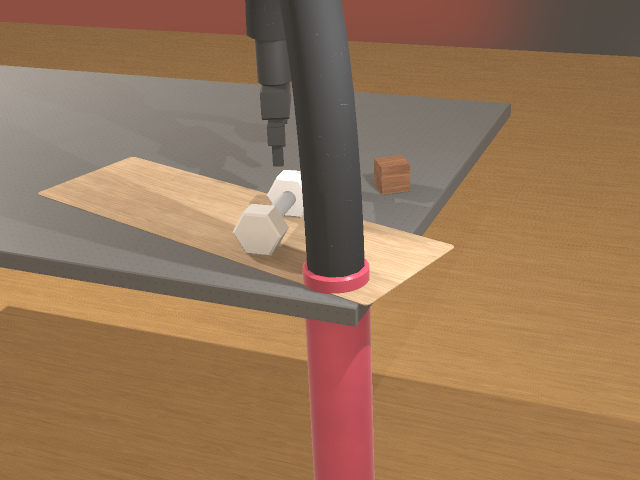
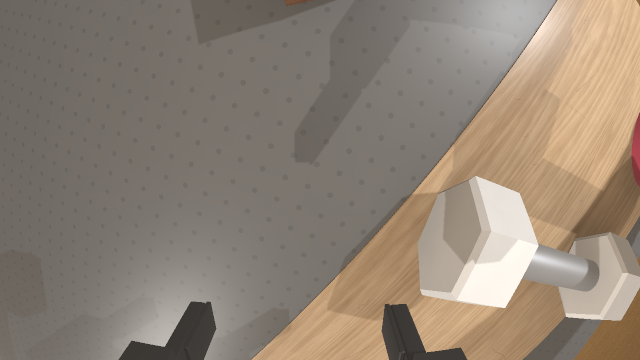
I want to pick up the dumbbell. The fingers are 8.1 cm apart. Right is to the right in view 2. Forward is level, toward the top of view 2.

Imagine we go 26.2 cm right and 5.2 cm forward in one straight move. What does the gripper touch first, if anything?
The dumbbell
